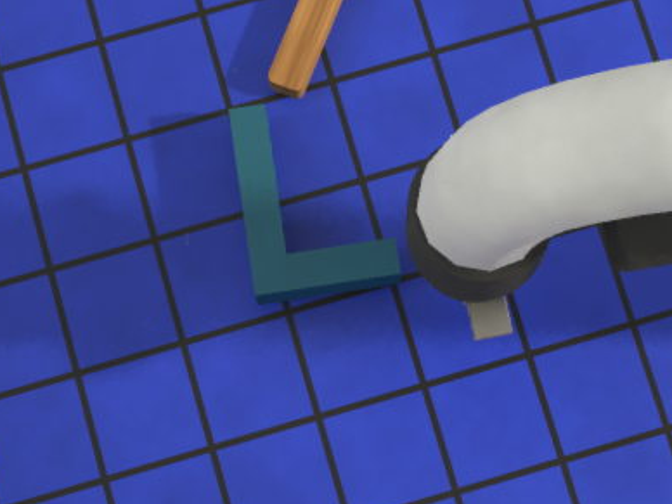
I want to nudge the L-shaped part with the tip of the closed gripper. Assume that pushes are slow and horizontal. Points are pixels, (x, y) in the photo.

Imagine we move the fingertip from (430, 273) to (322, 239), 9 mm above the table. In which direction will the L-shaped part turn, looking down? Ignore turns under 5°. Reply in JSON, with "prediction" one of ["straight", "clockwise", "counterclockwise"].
{"prediction": "straight"}
